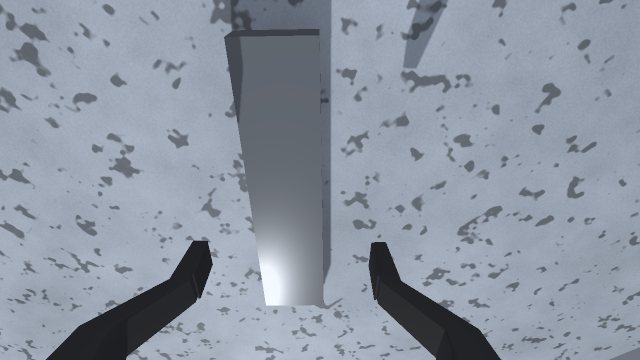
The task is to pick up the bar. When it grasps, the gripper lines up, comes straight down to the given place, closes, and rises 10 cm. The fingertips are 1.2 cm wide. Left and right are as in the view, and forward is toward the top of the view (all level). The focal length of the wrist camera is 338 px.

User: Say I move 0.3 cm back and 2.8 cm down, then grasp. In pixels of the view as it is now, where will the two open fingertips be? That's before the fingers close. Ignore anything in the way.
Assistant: [230, 212] and [362, 214]

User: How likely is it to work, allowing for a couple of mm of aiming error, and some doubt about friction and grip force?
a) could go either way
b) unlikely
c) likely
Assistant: b
